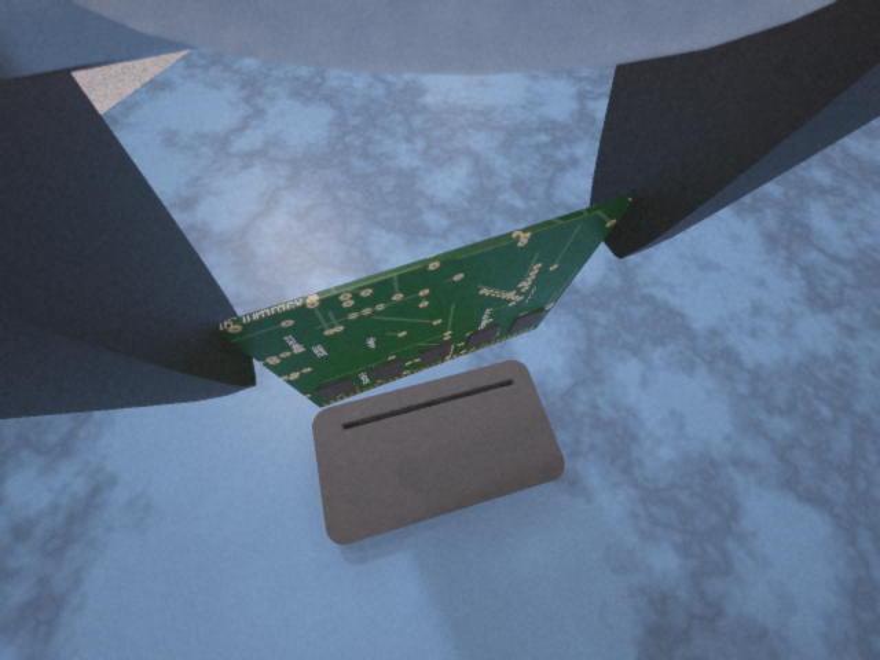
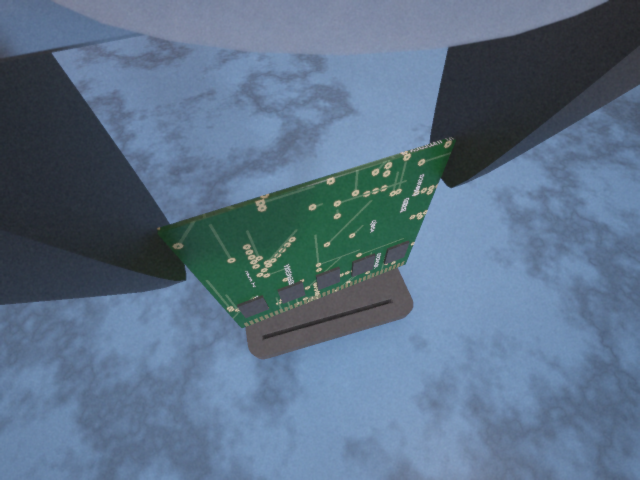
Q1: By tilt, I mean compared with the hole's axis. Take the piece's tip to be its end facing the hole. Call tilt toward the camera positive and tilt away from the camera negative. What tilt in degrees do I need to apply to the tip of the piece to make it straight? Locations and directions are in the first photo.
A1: +4°
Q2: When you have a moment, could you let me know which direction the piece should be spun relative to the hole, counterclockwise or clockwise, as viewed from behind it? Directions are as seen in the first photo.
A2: Clockwise
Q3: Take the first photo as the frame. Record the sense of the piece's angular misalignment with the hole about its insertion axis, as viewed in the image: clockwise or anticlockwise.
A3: anticlockwise
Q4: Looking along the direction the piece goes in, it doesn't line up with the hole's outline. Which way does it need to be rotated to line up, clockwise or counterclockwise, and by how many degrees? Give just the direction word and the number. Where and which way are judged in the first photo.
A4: clockwise 6
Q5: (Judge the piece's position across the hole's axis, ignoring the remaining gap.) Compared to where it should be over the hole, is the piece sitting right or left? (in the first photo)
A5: right
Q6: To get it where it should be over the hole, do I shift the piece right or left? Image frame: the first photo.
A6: left
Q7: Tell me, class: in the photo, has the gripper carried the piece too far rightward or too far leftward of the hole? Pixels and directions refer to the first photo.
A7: It has carried it too far rightward.
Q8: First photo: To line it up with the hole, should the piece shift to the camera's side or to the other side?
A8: the camera's side
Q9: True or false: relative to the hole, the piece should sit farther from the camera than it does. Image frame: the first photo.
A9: False
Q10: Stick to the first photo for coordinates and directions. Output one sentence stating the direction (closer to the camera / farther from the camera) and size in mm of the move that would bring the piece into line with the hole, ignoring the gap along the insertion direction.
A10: Move it 1 mm closer to the camera.
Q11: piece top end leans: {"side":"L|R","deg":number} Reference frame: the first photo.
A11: {"side":"R","deg":2}
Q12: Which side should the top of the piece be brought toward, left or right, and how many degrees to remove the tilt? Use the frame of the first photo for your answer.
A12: Left, 2°
